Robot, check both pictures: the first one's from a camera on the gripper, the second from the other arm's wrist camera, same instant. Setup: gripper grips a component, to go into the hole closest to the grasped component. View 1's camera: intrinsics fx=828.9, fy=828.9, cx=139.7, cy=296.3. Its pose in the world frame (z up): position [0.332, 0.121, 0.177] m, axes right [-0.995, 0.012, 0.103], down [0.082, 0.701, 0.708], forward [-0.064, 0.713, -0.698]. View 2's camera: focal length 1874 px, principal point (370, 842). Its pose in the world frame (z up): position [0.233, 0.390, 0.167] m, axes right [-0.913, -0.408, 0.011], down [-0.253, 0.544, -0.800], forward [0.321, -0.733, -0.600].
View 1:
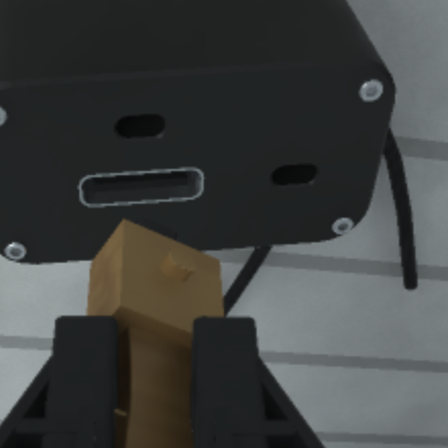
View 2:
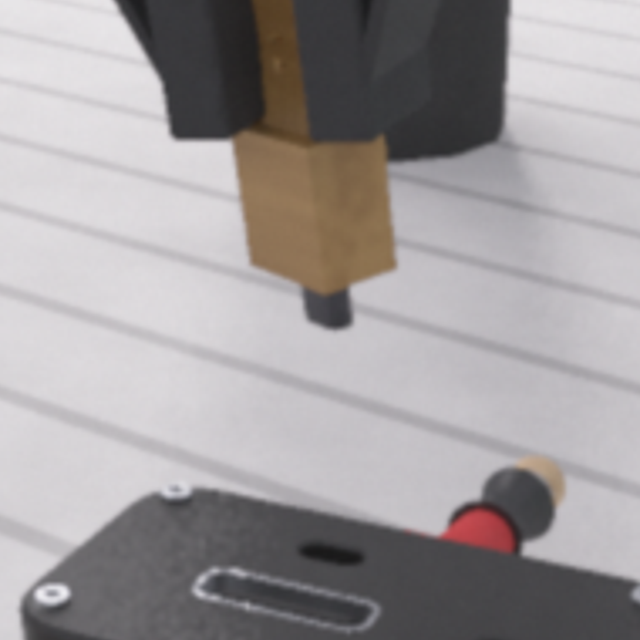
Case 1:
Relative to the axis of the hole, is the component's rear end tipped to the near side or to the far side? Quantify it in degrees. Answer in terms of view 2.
1° to the far side
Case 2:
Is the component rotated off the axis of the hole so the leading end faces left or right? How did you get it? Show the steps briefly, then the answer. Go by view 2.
Leading end at (329, 321)
30 mm back along its center line: (294, 47)
If it were straight, that would be at (328, 46)
The difference has a component of 34.5 px left
At about 9.47 px/mm, that's 34.5 / 9.47 = 3.6 mm
Its rear end leans asin(3.6 / 30) = 7° that way, so its leading end points right
Answer: right
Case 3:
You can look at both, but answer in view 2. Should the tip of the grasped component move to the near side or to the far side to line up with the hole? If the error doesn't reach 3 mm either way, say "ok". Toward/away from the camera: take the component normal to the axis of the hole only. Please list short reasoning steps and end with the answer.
View 2: leading end at (329, 321), hole at (331, 552)
View 1: leading end at (155, 231), hole at (140, 127)
Let g be the gap along the axis, d the offset away from view 2's camera, and s the offset to the right in view 2
s ≈ -0.2 mm
In view 2 it looks 26.2 mm out along the axis: 0.88 g + 0.47 d = 26.2
In view 1 it looks 15.0 mm out along the axis: 0.56 g - 0.79 d - 0.24 s = 15.0
Solving: g = 28.9 mm, d = 1.6 mm
Answer: ok
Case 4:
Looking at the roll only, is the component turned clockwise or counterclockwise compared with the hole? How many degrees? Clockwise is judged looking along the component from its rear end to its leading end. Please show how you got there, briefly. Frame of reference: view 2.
Across its leading end, its midline runs from (317, 326) to (341, 317)
Matched to the hole, that would run from (323, 327) to (335, 316)
So it's rolled about 30° clockwise
Answer: 30° clockwise
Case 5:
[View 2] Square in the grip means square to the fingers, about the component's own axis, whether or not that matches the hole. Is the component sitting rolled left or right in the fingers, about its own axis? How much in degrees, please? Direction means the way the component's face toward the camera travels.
30° left
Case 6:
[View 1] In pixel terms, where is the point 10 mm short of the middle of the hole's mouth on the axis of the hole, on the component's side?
(147, 162)
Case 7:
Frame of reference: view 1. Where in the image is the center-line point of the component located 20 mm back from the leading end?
(154, 336)
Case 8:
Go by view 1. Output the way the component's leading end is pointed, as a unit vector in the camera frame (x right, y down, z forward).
[0.02, -0.74, 0.68]
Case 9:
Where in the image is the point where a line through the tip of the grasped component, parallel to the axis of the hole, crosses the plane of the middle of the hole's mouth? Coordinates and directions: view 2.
(330, 546)
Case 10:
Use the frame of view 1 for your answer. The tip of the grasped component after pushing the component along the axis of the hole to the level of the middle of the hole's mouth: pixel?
(135, 120)
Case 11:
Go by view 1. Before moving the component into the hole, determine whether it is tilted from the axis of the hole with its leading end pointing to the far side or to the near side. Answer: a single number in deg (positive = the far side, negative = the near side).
-1
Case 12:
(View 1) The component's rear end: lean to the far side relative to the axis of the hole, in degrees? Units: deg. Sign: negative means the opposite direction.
1
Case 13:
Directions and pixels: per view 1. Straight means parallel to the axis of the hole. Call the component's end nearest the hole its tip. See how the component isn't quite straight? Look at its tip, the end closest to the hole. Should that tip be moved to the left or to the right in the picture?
Left
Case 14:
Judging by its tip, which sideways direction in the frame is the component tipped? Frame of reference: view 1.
Right
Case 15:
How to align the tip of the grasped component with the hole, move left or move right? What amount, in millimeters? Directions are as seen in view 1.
0.7 mm right
